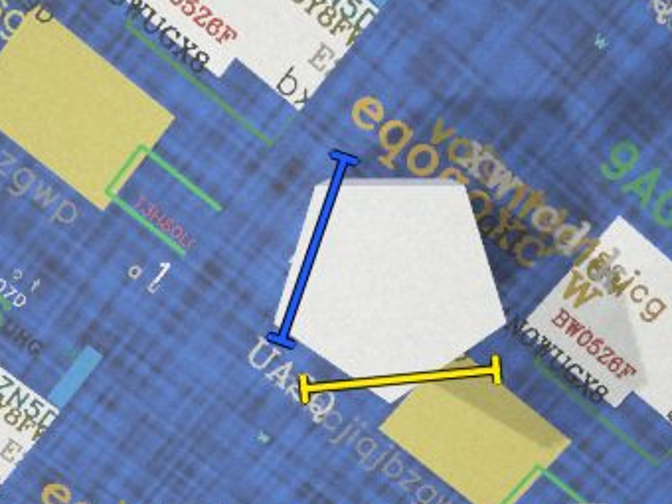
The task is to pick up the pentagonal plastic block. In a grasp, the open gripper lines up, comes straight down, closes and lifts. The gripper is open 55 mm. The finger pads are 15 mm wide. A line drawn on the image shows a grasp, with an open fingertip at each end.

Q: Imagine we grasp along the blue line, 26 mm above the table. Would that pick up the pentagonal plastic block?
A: Yes.
